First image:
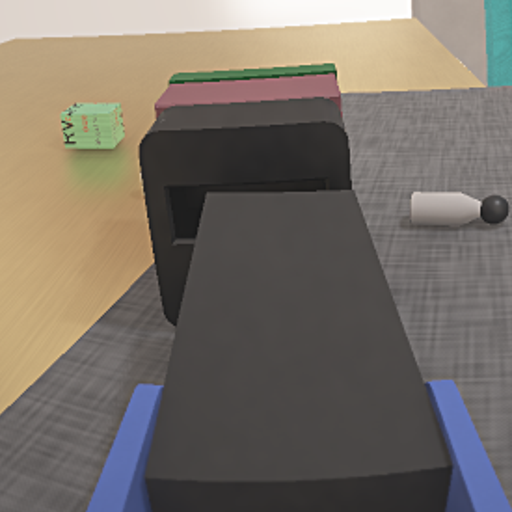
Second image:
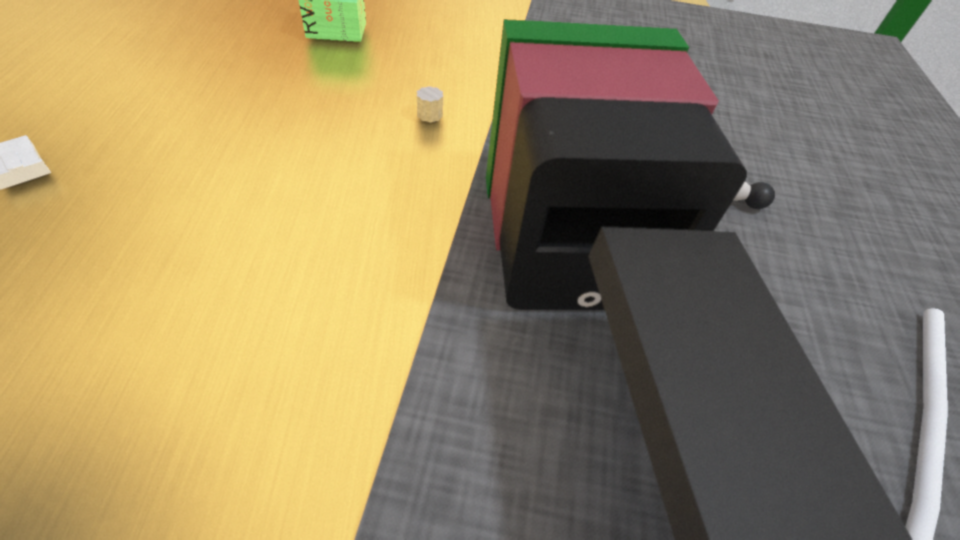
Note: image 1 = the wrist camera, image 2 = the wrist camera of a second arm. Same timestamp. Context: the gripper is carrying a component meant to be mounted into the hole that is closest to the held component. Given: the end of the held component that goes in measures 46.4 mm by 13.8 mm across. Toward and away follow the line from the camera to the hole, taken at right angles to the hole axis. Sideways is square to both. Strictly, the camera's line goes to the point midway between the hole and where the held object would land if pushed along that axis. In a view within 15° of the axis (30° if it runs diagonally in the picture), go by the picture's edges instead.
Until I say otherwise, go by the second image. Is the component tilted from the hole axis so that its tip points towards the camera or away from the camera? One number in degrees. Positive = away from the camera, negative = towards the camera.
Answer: -1

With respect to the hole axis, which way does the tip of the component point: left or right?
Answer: Left

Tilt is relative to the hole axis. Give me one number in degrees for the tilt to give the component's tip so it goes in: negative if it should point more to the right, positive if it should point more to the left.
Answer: -2°

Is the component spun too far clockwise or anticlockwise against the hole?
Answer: clockwise
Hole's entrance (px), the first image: (248, 213)
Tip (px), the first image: (280, 211)
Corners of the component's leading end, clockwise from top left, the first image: (206, 192), (354, 189), (353, 228), (208, 231)
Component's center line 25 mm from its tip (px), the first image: (283, 247)
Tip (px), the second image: (661, 244)
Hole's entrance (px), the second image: (618, 231)
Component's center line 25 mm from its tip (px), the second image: (688, 305)
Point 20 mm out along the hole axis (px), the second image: (632, 276)
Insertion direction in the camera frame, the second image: [-0.06, -0.77, 0.64]
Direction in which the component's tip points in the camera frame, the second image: [-0.09, -0.77, 0.63]
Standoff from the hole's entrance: 9.5 mm
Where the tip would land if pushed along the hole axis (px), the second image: (653, 223)
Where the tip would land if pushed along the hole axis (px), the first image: (281, 200)

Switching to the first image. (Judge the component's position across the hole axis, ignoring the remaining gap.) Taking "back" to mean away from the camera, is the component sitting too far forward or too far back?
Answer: too far forward
